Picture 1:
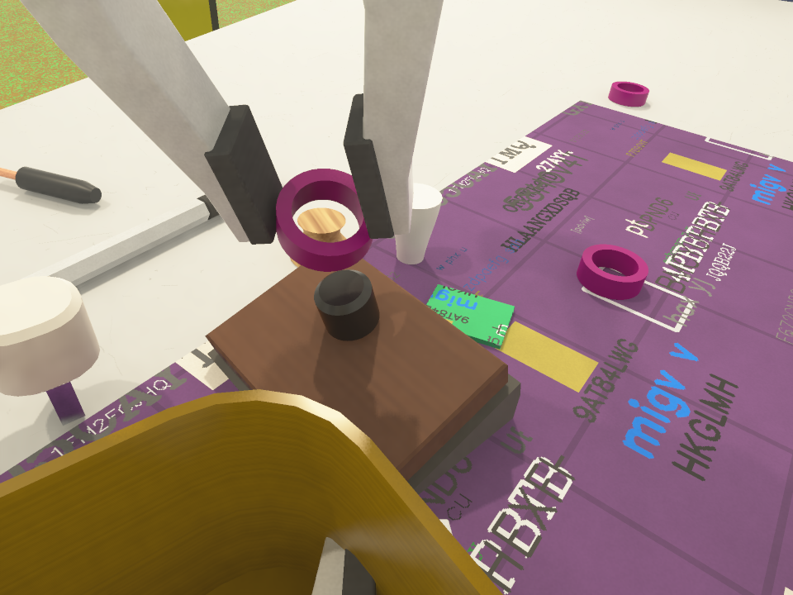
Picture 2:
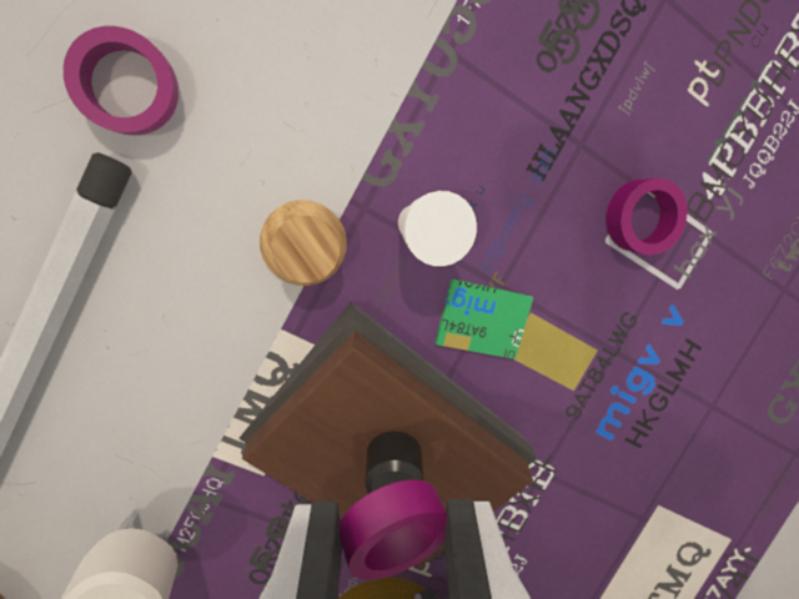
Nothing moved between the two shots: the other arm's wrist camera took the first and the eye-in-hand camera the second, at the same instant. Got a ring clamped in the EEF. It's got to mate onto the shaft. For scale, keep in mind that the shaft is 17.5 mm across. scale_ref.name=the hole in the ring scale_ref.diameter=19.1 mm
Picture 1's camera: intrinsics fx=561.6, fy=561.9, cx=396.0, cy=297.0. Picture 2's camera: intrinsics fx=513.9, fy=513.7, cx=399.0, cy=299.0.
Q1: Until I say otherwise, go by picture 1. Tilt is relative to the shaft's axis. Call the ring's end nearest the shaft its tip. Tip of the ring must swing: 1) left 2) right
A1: 2
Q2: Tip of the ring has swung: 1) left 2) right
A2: 1
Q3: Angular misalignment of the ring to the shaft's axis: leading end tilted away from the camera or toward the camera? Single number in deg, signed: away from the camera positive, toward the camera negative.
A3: +21
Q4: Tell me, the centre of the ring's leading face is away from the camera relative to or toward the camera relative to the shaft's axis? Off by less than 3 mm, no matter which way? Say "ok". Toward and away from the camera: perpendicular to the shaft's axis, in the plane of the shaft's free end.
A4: away
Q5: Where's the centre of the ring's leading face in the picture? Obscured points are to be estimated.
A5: (325,228)
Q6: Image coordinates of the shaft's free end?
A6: (341,287)
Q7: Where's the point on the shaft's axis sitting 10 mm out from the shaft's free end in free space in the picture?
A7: (333,264)
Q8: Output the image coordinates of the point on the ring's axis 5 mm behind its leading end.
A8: (326,219)
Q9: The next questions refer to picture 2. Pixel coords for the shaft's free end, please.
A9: (394,488)
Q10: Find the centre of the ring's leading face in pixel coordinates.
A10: (387,513)
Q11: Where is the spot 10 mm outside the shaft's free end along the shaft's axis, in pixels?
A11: (395,515)
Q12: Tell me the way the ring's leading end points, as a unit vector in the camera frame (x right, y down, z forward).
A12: [-0.37, -0.58, 0.72]
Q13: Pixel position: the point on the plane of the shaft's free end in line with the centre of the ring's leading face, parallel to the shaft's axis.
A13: (387,467)
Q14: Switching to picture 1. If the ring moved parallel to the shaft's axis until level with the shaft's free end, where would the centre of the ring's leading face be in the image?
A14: (338,267)
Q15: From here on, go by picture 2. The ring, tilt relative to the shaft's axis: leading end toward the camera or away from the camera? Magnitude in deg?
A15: 14° toward
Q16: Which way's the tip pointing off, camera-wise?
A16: Toward the camera.
